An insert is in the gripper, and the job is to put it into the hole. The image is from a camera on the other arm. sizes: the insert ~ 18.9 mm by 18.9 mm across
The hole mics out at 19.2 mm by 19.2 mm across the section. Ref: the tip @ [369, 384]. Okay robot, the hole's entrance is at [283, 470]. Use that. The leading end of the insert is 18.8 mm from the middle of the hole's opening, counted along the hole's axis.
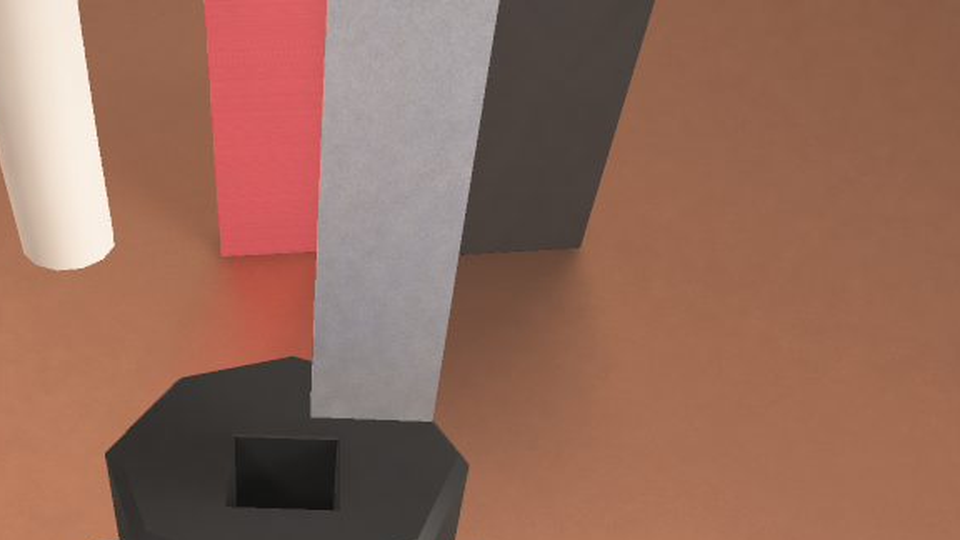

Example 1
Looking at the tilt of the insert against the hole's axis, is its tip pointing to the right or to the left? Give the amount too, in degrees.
0.4° left
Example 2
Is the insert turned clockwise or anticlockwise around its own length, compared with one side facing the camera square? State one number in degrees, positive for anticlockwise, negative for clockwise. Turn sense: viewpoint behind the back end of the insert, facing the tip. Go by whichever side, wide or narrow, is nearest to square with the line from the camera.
5.0
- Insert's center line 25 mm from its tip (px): [382, 240]
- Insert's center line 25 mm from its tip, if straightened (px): [381, 240]
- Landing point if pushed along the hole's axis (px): [361, 472]
